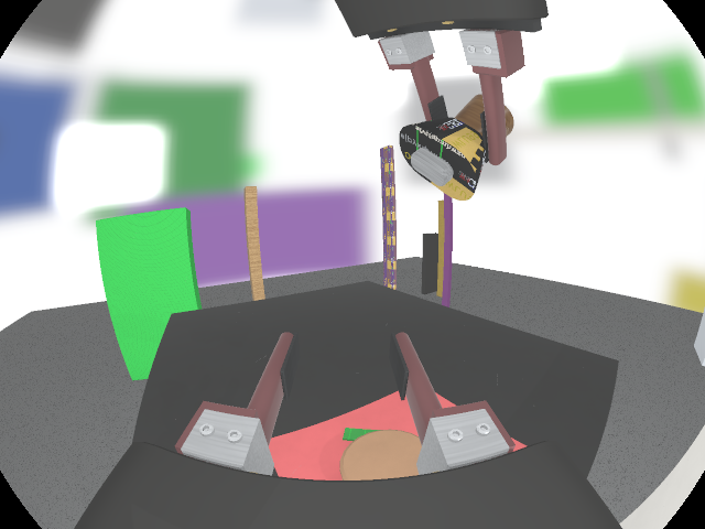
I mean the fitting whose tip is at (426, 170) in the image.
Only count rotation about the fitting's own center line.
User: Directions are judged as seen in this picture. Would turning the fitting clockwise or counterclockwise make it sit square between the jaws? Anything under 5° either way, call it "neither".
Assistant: counterclockwise
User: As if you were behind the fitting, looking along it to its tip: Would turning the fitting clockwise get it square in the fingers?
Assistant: yes
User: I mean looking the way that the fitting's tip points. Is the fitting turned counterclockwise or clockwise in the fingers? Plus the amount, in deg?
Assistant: counterclockwise, 19.4°
